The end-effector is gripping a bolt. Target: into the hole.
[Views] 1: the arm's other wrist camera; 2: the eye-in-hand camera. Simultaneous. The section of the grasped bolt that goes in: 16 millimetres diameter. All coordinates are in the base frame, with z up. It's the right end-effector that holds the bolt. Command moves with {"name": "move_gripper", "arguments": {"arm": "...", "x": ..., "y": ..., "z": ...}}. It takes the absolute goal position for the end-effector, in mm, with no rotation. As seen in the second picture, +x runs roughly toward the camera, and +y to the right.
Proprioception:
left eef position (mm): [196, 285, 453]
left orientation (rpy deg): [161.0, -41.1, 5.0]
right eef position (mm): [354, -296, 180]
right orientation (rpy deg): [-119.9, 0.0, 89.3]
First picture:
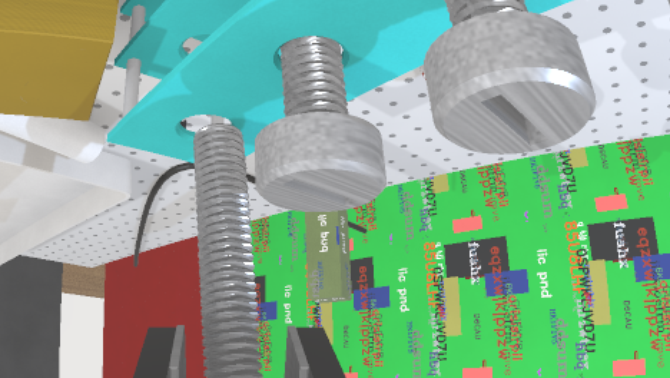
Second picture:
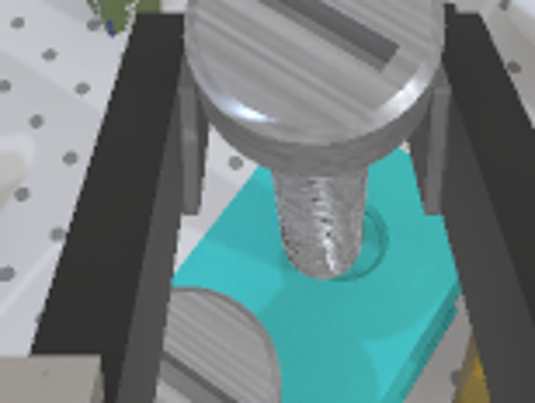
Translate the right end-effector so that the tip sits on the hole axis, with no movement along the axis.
{"name": "move_gripper", "arguments": {"arm": "right", "x": 351, "y": -292, "z": 180}}

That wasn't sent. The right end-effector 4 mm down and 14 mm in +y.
{"name": "move_gripper", "arguments": {"arm": "right", "x": 354, "y": -282, "z": 176}}
